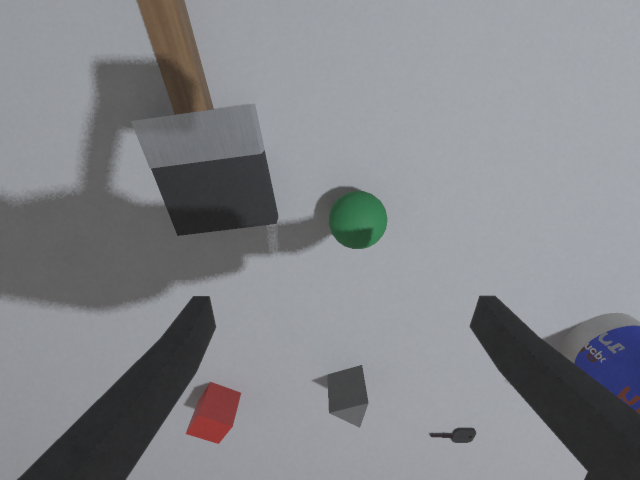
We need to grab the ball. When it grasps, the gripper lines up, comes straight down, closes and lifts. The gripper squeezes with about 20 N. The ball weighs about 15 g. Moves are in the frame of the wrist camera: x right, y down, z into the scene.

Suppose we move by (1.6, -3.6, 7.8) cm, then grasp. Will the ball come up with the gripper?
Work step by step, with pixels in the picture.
Open fingertips: (286, 222) and (432, 222)
Their height above the table: 1.9 cm
Way in: clear.
The fingers overlap it by 1.7 cm from their tips.
Width at the pads: 3.5 cm
Once gripped, the pads press on it about 10° from head-on.
Weight: about 15 g
Center of mass: (357, 220), 0.1 cm horizontally from the middle of where it's gripped
The pads can hold that.
Answer: Yes

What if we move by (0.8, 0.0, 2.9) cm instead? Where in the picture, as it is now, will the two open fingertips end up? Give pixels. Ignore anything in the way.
(255, 295) and (457, 295)

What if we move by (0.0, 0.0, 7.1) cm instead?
(258, 281) and (409, 281)

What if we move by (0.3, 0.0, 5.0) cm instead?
(255, 287) and (428, 287)

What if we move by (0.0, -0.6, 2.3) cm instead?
(233, 285) and (445, 285)

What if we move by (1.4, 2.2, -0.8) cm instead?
(247, 389) and (531, 388)

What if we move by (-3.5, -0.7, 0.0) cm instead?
(111, 292) and (373, 292)

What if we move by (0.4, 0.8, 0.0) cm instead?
(224, 336) and (485, 335)

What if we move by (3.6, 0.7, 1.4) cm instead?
(317, 321) and (543, 321)
